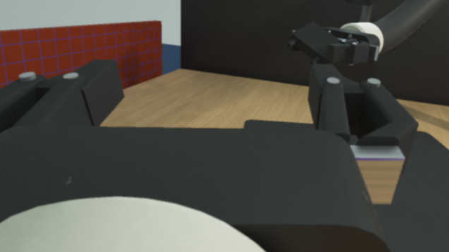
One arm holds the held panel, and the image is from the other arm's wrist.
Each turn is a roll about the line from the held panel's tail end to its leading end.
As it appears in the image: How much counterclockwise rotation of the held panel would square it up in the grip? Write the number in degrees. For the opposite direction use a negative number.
26
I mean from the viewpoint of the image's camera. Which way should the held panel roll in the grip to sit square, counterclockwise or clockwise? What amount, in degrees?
Counterclockwise, 26 degrees
